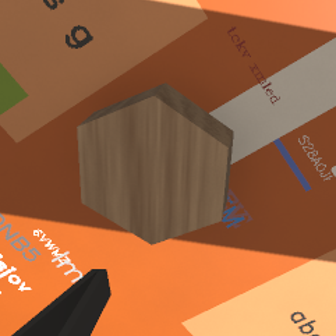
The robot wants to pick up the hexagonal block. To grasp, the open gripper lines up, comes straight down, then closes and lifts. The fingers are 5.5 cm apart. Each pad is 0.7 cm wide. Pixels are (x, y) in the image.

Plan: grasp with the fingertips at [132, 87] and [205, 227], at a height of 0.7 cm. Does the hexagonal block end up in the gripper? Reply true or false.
true
